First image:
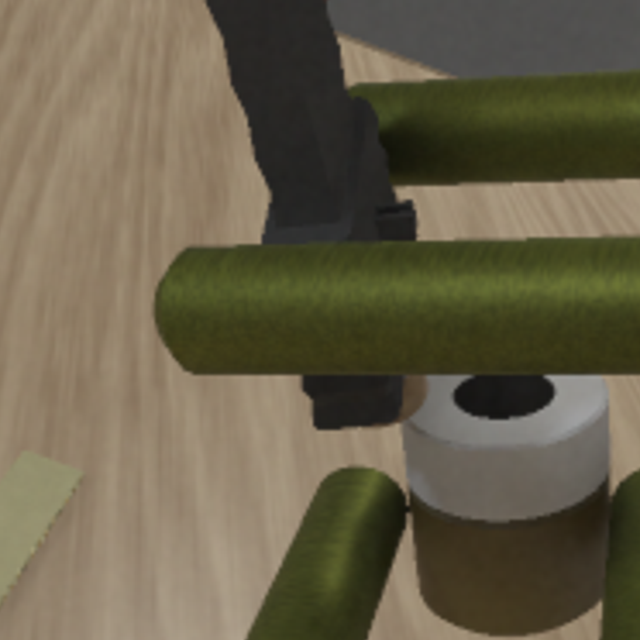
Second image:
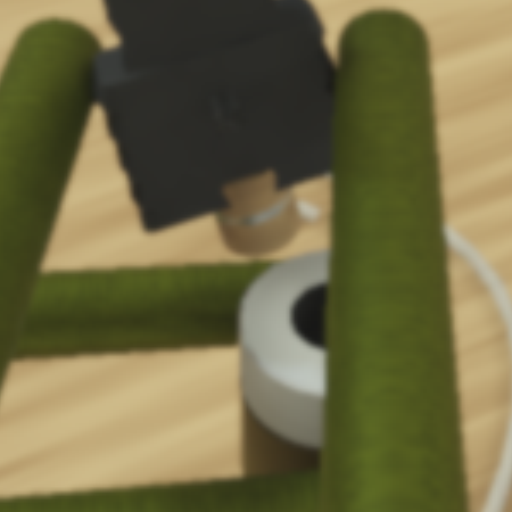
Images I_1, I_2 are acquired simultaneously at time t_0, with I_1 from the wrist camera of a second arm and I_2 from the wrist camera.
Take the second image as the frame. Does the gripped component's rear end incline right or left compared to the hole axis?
left
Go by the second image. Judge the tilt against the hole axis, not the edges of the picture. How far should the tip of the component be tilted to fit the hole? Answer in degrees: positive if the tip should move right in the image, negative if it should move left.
-13°
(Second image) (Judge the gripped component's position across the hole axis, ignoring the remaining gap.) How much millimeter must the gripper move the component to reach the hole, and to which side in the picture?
8 mm to the right
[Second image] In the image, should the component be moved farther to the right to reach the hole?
Yes
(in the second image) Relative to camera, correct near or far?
Near
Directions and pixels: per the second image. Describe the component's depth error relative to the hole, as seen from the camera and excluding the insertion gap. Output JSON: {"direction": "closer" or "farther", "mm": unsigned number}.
{"direction": "farther", "mm": 10}
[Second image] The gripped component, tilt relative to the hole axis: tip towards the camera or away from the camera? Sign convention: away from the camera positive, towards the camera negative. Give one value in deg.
-2
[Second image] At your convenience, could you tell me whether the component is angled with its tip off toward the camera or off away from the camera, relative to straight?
Toward
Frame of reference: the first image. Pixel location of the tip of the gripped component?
[382, 397]
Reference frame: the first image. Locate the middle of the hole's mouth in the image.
[504, 393]
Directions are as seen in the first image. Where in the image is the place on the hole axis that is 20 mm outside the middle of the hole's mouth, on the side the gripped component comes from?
[492, 212]
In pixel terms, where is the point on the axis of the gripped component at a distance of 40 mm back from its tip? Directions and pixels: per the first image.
[278, 25]
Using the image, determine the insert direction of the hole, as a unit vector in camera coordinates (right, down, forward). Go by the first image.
[0.00, 0.87, 0.49]
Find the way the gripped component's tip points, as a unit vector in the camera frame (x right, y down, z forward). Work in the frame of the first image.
[0.07, 0.74, 0.67]
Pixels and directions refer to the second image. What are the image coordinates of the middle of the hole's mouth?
[338, 315]
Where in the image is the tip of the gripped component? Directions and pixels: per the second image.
[262, 230]
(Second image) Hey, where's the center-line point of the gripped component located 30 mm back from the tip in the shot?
[194, 9]
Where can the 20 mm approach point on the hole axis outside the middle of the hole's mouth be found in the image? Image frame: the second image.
[343, 173]
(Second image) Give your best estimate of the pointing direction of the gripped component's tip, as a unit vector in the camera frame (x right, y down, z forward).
[0.19, 0.84, 0.50]
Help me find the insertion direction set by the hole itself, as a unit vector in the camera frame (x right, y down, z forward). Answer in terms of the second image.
[-0.04, 0.85, 0.53]
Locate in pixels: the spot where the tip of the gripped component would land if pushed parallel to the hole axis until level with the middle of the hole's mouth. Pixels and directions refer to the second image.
[262, 252]
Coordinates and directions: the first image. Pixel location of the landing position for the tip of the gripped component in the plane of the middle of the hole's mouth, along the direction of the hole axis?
[385, 426]
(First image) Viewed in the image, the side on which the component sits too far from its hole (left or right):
Left
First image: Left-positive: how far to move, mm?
-12 mm
